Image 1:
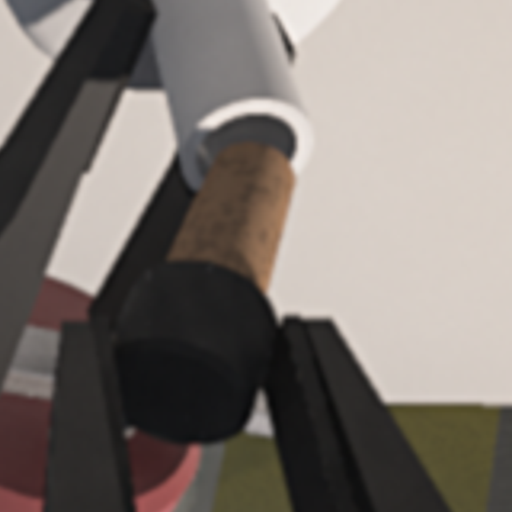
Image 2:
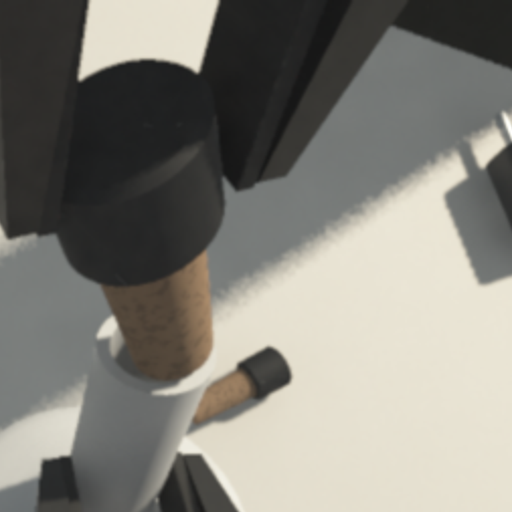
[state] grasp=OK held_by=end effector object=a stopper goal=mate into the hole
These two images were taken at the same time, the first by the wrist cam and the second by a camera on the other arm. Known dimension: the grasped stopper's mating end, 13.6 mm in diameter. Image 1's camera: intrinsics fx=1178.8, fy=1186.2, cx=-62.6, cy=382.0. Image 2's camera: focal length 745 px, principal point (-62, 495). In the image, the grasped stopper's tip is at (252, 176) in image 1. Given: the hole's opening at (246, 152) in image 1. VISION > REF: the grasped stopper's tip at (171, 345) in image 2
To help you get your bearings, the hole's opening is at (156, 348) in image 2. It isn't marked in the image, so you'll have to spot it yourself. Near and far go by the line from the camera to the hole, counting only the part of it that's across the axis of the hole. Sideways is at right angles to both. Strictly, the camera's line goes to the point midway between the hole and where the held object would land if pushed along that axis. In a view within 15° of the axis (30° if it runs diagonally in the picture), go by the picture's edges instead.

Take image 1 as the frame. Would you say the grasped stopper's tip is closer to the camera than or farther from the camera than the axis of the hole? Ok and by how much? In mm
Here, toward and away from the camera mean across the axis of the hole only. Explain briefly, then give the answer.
Image 1: leading end at (252, 176), hole at (246, 152)
Image 2: leading end at (171, 345), hole at (156, 348)
Let g be the gap along the axis, d the offset away from image 1's camera, and s the offset to the right in image 1
s ≈ -0.1 mm
In image 1 it looks 3.4 mm out along the axis: 0.68 g + 0.73 d = 3.4
In image 2 it looks 0.9 mm out along the axis: 0.7 g - 0.33 d + 0.63 s = 0.9
Solving: g = 2.5 mm, d = 2.3 mm
=> 2.3 mm farther

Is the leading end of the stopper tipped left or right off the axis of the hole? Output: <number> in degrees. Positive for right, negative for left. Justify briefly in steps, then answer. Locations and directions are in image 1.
Leading end at (252, 176)
30 mm back along its center line: (198, 326)
If it were straight, that would be at (297, 339)
The difference has a component of 91.6 px left
At about 8.25 px/mm, that's 91.6 / 8.25 = 11.1 mm
Its tail end leans asin(11.1 / 30) = 22° that way, so its leading end points right
=> +22
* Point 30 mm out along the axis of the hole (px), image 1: (291, 312)
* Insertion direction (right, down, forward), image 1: [-0.02, -0.78, 0.63]
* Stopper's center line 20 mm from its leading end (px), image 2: (150, 262)
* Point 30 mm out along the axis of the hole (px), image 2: (213, 176)
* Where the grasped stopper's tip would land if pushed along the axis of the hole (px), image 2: (167, 357)
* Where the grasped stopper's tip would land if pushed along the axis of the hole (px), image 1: (249, 164)

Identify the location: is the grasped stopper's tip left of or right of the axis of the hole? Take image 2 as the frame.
Right

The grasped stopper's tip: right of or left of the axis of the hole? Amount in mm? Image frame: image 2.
2.1 mm right

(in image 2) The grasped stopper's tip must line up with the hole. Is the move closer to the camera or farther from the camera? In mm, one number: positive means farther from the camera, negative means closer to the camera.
+1.1

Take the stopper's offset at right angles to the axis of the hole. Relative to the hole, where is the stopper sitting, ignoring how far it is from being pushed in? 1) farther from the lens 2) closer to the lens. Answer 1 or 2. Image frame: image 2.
2
